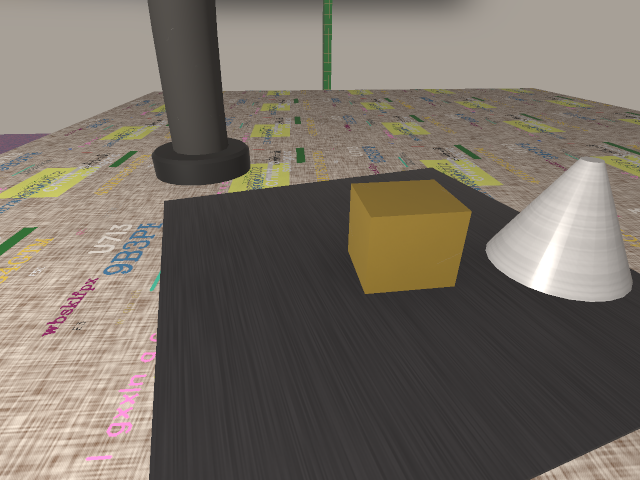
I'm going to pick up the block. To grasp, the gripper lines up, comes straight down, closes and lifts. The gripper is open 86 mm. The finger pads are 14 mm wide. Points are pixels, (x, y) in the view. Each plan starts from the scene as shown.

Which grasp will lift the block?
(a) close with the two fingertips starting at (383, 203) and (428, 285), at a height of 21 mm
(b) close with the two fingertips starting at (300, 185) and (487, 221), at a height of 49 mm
(a)

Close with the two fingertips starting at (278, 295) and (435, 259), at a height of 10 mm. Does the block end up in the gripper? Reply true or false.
false

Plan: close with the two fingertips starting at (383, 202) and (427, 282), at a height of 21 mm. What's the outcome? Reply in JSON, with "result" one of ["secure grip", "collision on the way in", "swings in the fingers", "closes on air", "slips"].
{"result": "secure grip"}

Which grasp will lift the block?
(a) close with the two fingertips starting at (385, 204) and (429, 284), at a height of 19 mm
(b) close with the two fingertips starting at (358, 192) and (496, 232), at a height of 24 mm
(a)

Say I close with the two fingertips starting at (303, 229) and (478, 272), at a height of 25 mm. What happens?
It slips out as the fingers close.

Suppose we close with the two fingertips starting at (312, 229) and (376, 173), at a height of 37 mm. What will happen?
It slips out as the fingers close.

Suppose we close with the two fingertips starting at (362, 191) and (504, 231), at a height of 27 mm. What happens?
It slips out as the fingers close.
